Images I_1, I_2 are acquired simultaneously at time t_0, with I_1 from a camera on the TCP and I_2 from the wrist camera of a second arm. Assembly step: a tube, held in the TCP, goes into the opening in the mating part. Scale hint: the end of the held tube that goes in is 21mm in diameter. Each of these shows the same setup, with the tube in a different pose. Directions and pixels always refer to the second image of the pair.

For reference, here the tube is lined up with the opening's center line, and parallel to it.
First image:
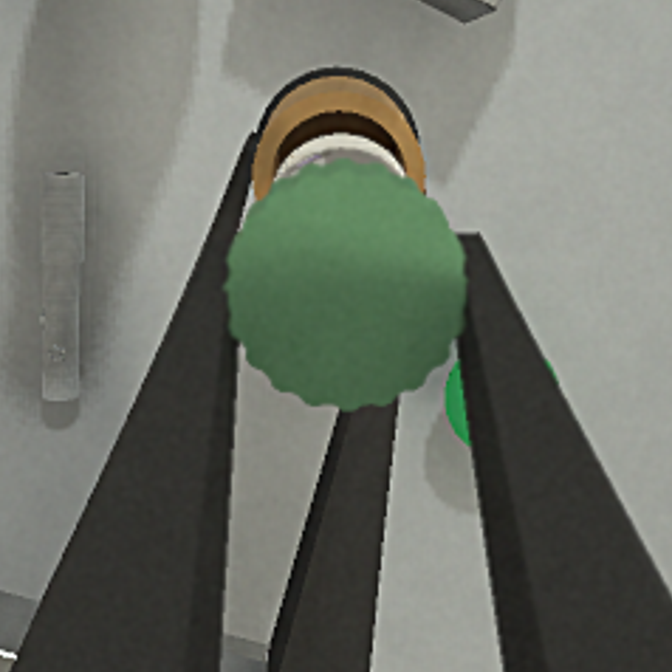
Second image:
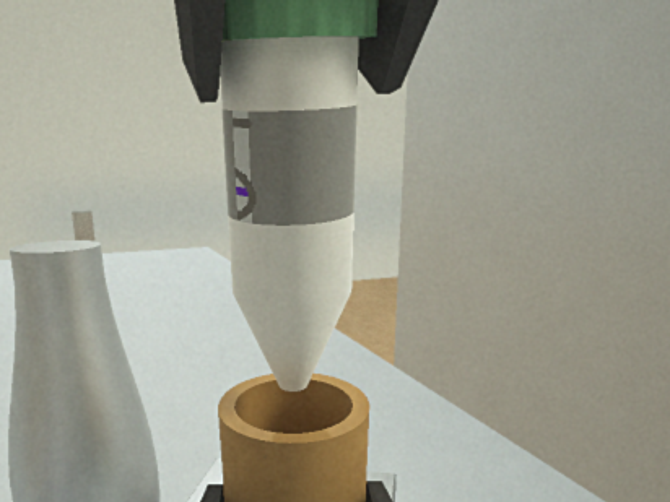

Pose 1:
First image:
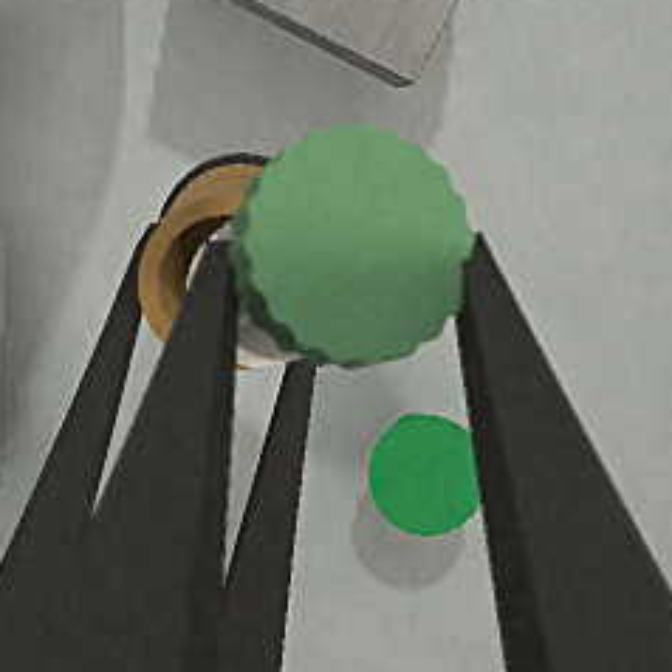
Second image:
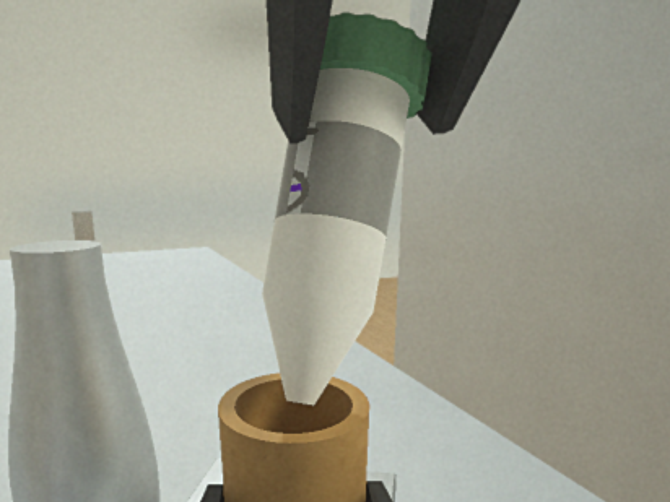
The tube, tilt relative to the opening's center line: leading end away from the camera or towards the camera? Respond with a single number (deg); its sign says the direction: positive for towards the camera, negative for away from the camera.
+27

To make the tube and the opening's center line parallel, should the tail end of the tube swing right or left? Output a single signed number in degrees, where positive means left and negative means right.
+10

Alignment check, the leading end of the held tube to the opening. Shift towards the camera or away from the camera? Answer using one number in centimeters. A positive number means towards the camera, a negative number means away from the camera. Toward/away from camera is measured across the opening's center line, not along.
-0.30

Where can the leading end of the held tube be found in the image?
(300, 402)

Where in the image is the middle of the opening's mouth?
(293, 403)

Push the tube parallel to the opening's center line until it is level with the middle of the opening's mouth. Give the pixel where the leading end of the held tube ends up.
(300, 411)

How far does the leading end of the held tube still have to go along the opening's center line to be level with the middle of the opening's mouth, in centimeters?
0.18 cm

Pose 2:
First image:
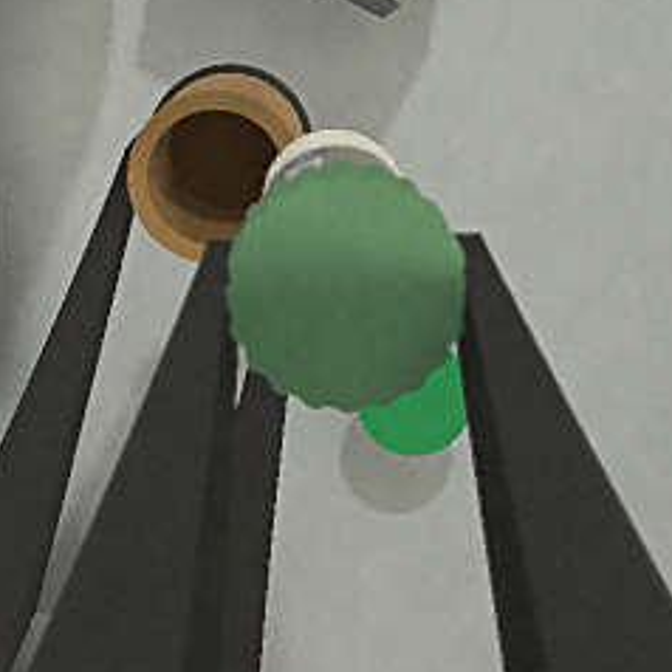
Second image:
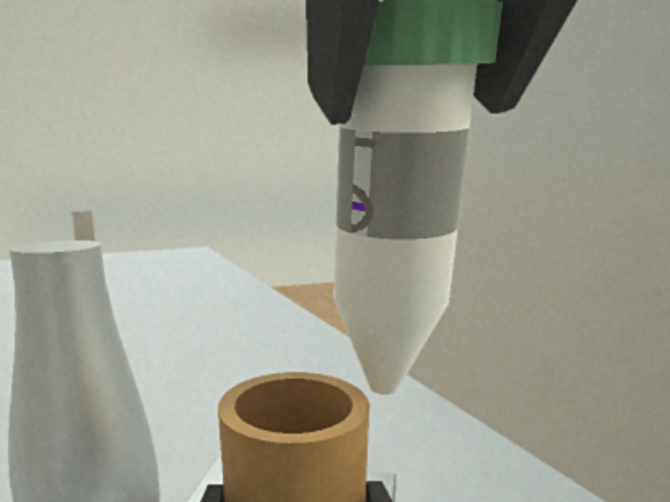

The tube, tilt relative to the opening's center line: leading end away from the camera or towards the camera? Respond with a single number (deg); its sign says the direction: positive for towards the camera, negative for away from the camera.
0

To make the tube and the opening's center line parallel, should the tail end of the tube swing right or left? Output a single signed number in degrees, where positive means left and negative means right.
+1

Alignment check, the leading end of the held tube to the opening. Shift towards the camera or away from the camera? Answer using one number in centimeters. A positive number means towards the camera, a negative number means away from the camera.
+0.70

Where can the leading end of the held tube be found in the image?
(383, 388)

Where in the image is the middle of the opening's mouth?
(293, 403)

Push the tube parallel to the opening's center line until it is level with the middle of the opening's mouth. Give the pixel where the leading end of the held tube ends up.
(383, 389)

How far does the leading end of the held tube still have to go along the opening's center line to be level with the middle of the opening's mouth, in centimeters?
0.02 cm

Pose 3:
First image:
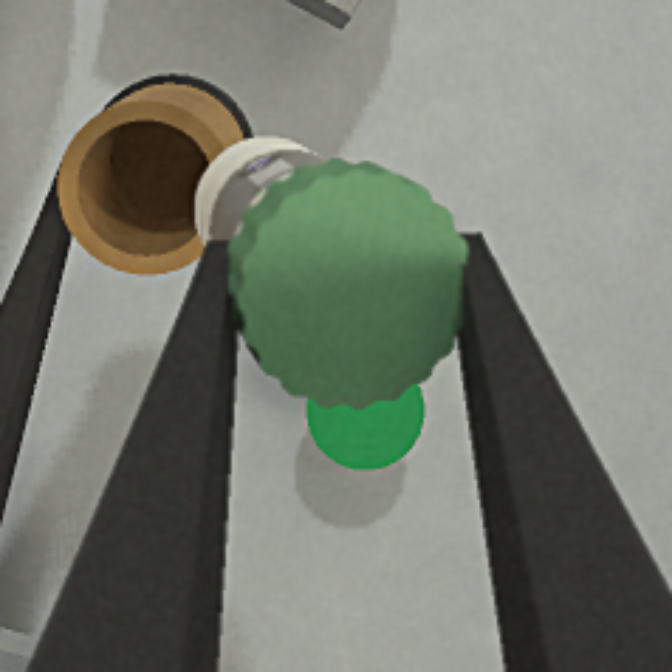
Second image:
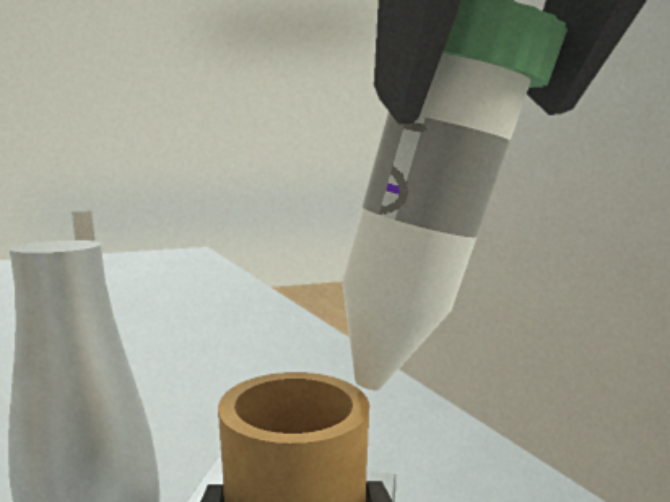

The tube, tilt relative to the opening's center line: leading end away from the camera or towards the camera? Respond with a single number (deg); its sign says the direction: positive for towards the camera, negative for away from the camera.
+6

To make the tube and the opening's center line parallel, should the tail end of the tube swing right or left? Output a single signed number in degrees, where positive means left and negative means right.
+14

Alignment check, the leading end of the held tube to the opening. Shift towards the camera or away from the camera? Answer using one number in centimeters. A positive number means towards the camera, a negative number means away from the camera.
+0.62

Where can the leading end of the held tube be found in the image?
(367, 384)

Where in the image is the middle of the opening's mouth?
(293, 403)

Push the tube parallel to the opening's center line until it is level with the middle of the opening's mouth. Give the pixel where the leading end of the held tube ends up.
(367, 390)

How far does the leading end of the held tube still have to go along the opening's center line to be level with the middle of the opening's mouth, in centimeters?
0.13 cm
